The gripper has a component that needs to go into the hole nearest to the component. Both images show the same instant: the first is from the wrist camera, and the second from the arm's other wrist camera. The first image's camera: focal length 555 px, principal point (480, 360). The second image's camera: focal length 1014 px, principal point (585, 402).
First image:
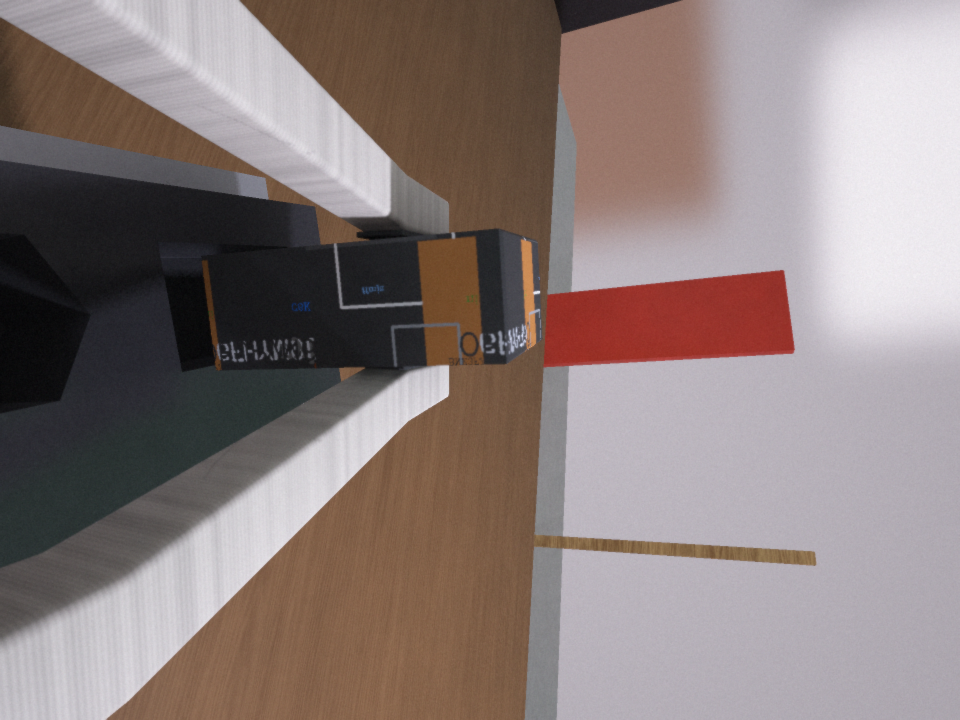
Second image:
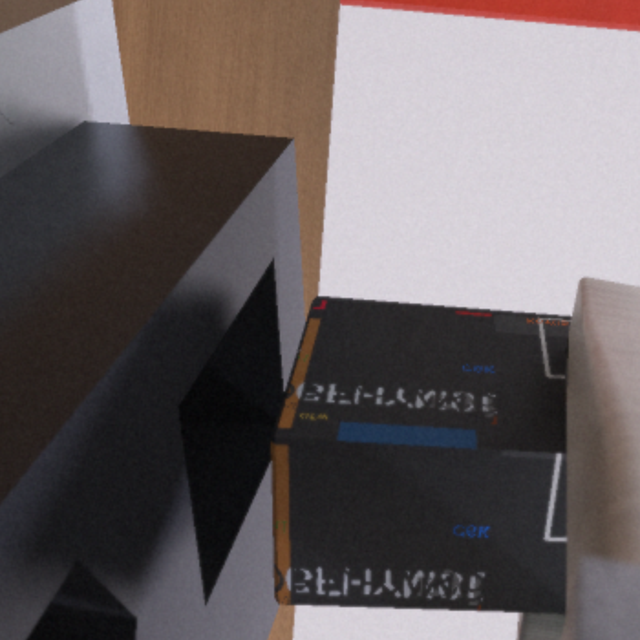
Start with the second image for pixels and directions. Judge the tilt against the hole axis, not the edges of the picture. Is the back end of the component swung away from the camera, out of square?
Yes
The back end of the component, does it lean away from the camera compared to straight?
Yes
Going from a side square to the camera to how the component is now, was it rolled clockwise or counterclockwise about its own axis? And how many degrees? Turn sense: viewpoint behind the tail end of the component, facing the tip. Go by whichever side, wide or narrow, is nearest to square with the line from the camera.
33 deg counterclockwise
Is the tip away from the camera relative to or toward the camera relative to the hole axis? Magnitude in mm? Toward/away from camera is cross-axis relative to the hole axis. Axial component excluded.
0.8 mm away
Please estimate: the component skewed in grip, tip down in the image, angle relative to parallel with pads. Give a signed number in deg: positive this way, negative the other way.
3
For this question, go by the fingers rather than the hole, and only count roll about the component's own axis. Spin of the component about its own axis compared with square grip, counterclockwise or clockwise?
Counterclockwise
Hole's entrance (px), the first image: (241, 301)
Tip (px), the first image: (262, 308)
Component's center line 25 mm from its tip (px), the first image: (364, 302)
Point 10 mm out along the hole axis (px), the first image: (276, 297)
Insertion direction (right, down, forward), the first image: [-0.93, 0.06, 0.37]
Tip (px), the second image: (294, 438)
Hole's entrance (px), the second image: (242, 418)
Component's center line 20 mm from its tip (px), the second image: (463, 448)
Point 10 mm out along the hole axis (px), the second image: (327, 424)
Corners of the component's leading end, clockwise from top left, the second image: (312, 300), (311, 438), (274, 597), (270, 438)
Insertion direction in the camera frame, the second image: [-1.00, -0.07, -0.06]
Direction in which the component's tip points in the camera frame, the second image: [-0.99, -0.07, -0.16]
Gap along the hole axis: 6.1 mm
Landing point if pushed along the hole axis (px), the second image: (242, 435)
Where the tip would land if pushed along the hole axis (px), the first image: (241, 311)
